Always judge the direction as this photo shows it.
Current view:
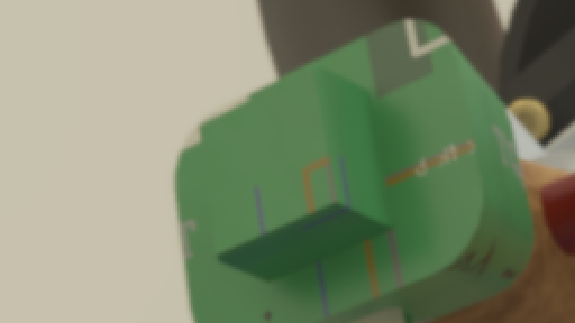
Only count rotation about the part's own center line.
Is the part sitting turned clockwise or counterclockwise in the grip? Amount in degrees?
Clockwise, 18.1°
